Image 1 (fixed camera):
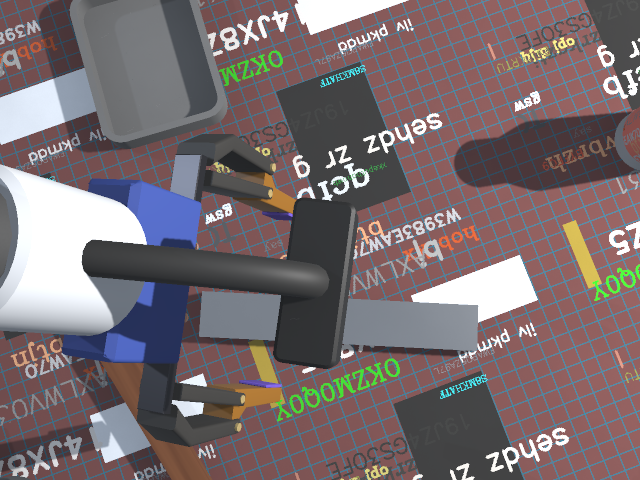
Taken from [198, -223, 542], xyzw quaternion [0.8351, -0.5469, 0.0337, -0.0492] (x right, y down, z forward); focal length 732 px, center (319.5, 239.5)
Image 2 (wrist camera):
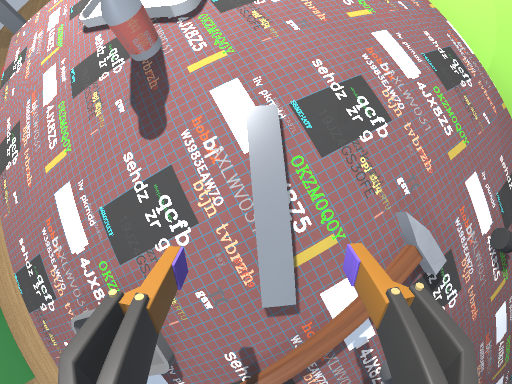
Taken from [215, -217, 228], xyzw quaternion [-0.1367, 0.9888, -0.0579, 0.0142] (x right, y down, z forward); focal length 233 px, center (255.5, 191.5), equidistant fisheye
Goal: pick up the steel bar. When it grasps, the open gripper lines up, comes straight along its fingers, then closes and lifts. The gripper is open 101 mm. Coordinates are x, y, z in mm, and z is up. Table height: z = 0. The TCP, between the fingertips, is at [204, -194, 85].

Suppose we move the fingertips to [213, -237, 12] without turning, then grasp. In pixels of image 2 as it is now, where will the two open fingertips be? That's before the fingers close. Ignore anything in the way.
[214, 199] and [320, 198]

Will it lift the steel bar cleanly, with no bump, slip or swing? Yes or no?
Yes
